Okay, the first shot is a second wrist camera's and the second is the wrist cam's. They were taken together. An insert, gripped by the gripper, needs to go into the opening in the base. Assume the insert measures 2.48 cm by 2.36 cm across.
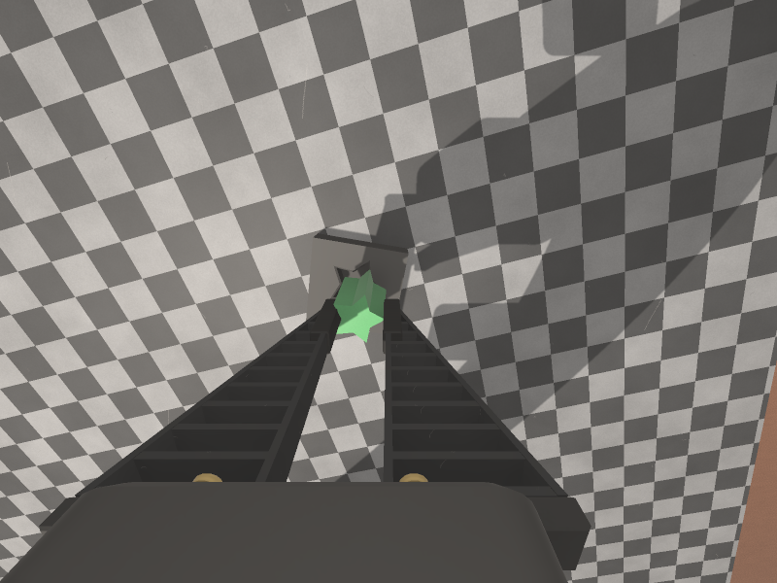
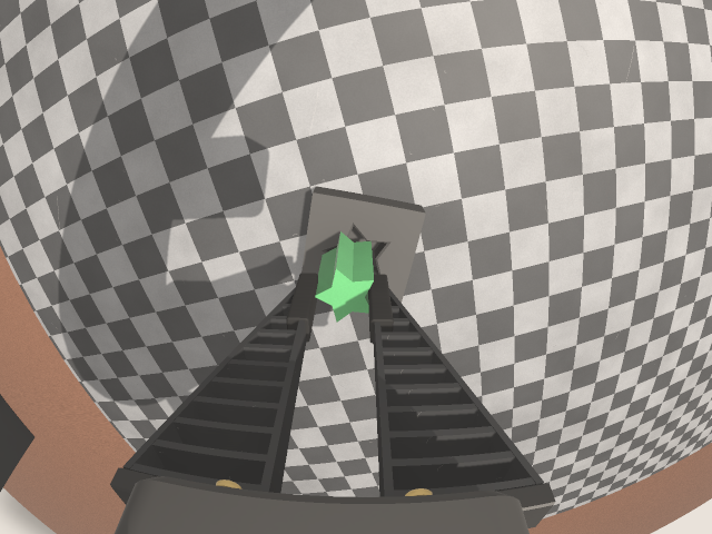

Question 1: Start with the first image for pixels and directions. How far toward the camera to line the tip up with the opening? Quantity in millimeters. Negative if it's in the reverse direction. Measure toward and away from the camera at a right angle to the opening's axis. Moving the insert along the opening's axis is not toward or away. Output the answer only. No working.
0
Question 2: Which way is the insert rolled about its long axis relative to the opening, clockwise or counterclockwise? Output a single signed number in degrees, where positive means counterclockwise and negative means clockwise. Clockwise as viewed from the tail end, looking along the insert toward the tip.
10
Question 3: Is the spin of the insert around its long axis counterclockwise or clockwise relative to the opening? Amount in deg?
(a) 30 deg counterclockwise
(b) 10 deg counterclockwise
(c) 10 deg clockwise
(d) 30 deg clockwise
b
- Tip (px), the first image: x=363, y=289
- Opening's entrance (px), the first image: x=356, y=286
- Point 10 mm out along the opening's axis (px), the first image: x=354, y=292
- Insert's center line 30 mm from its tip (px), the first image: x=359, y=310
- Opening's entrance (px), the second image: x=357, y=256
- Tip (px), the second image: x=349, y=255
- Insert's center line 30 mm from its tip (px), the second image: x=347, y=285
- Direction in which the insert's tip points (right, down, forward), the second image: [0.01, -0.44, 0.90]
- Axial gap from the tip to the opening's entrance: 1 mm
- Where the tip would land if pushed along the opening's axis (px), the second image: x=349, y=254
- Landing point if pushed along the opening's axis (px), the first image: x=363, y=288
